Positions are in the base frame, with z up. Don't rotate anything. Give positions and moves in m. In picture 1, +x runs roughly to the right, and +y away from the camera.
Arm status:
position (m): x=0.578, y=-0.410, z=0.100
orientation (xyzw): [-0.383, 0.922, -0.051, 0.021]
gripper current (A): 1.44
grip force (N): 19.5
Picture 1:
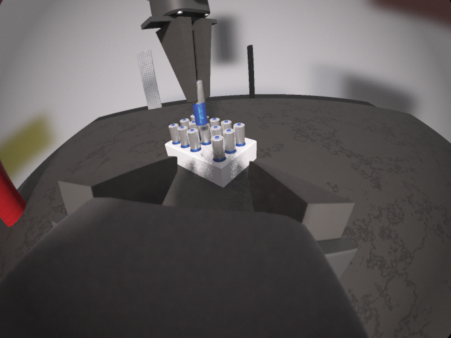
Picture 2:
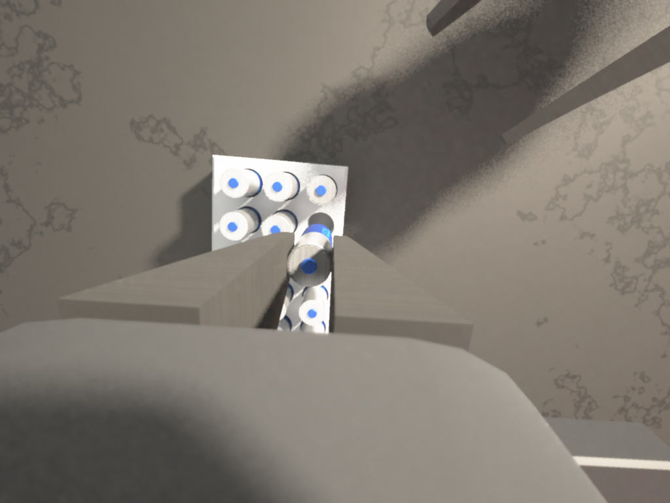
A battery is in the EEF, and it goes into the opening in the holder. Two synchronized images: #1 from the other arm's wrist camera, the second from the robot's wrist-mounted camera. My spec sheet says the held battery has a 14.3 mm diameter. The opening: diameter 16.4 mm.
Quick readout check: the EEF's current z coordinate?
0.100 m
